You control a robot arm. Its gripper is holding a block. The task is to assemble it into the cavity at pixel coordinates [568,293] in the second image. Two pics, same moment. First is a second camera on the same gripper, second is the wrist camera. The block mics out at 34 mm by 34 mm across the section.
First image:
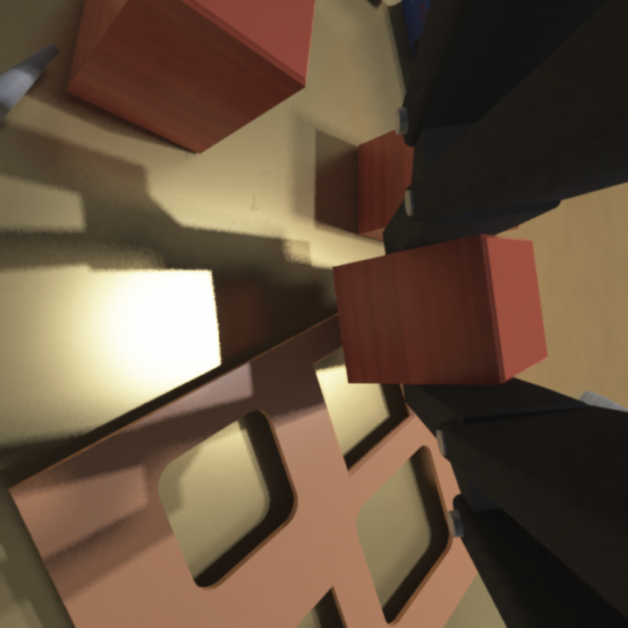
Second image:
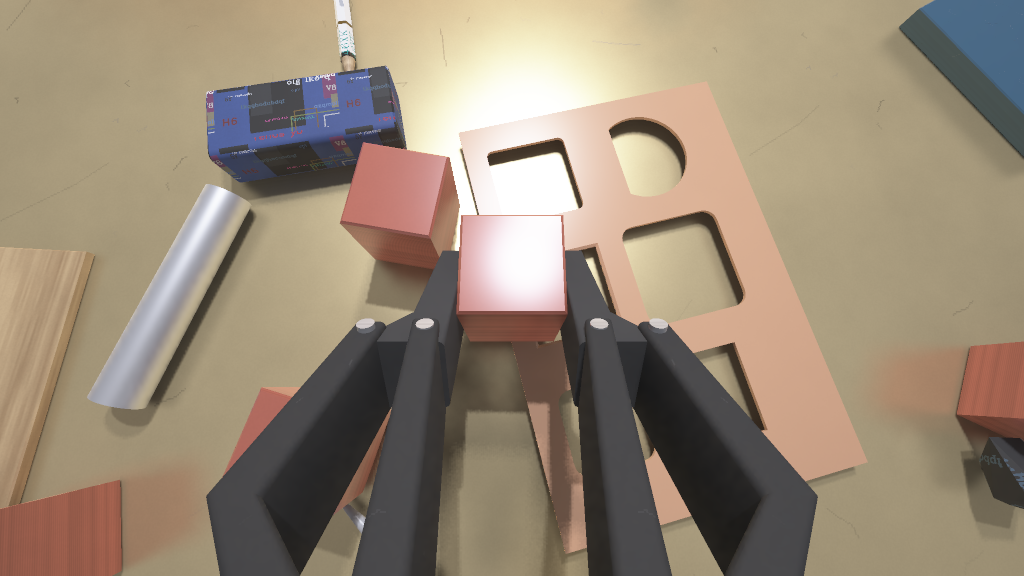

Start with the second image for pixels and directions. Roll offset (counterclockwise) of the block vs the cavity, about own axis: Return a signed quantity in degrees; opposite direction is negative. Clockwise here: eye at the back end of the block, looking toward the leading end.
-14
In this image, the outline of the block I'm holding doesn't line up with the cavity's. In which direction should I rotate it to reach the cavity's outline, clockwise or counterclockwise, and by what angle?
Counterclockwise, 14°.
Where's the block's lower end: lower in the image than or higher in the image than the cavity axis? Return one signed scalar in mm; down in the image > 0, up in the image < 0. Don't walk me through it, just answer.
5.8
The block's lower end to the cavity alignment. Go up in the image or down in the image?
Up
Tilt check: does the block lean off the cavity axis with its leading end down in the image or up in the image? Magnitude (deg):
Down, 5°
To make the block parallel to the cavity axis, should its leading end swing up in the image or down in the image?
Up
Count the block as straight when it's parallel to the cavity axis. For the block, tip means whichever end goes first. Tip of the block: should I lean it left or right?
Left.
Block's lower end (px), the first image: (371, 319)
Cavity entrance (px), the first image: (369, 393)
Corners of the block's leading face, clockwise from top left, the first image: (332, 270), (392, 268), (404, 361), (347, 379)
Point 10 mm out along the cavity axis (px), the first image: (392, 395)
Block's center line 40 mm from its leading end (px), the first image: (498, 305)
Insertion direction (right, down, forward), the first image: [-0.68, 0.06, 0.73]
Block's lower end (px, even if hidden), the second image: (512, 301)
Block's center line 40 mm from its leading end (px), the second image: (512, 268)
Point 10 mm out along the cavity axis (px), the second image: (572, 288)
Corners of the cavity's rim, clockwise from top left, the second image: (517, 264), (595, 245), (620, 324), (538, 345)
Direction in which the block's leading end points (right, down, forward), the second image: [0.00, 0.31, 0.95]
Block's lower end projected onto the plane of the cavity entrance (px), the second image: (511, 306)
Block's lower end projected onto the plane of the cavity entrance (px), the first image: (349, 320)
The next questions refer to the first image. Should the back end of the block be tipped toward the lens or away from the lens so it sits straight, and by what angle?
Toward the lens, 4°
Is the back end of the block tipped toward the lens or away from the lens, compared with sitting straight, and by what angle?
Away from the lens, 4°
